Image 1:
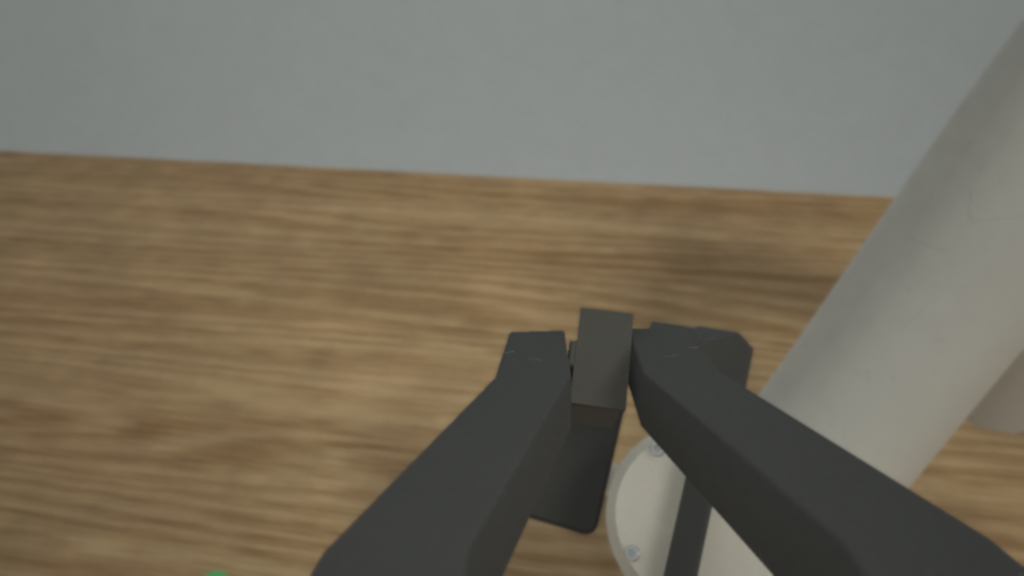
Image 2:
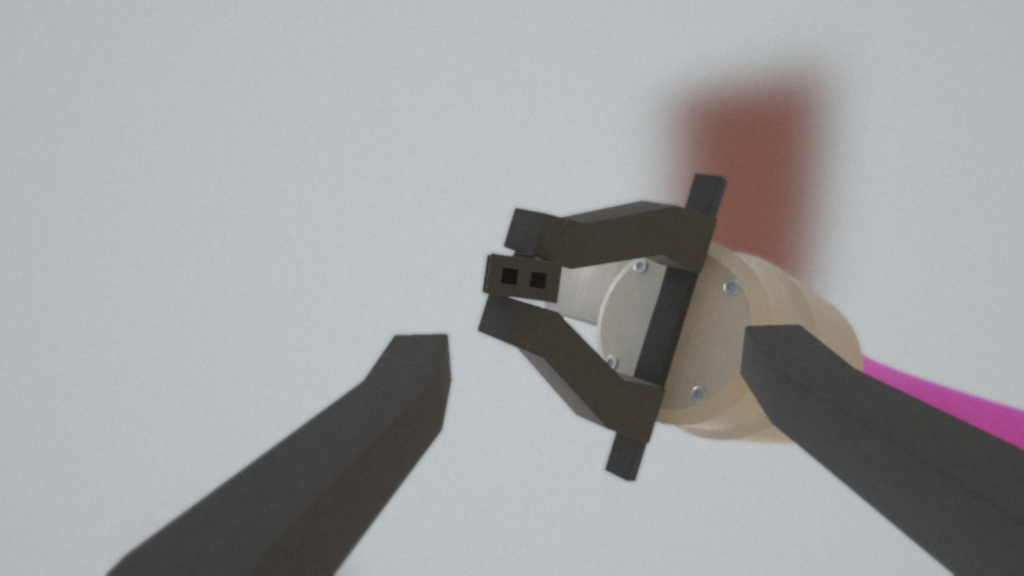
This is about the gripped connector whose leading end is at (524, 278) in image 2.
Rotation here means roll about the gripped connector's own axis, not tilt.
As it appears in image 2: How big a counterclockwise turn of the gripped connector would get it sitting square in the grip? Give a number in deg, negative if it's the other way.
-9
